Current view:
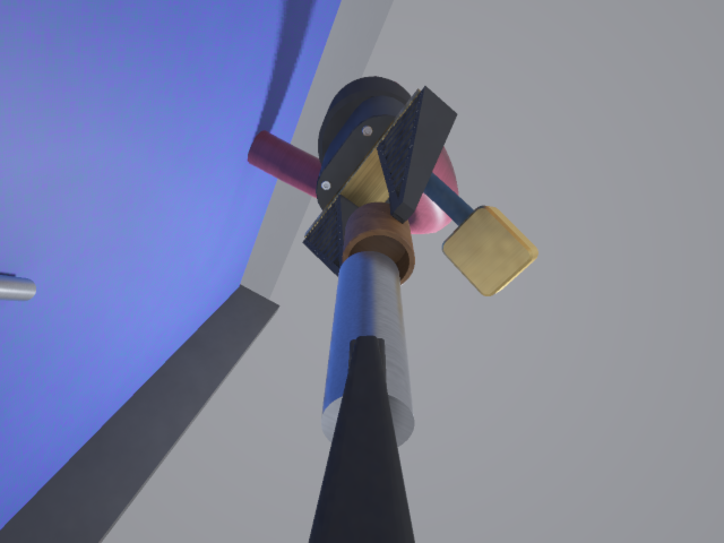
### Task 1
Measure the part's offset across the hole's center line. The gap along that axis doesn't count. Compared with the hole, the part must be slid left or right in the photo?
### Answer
Right
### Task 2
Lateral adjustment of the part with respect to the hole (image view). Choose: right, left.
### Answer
Right
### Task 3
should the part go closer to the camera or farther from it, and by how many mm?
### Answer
closer to the camera, 3 mm
